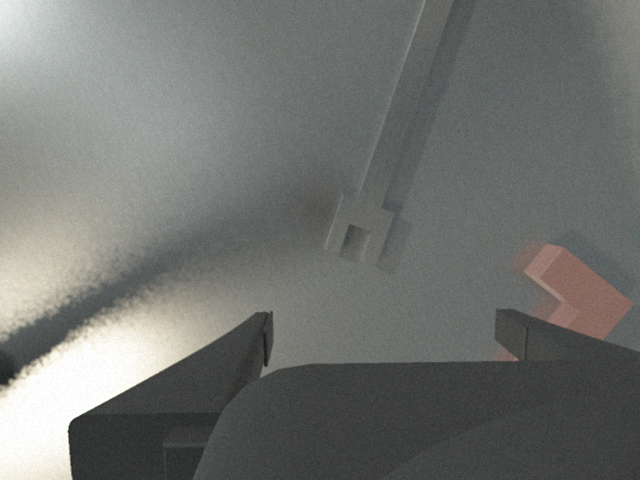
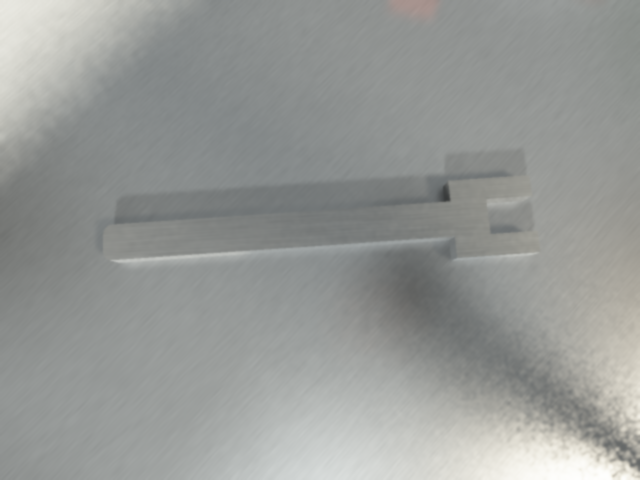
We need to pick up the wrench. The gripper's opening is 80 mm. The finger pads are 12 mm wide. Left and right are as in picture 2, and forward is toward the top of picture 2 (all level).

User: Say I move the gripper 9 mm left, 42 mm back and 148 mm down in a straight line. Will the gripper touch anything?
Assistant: No
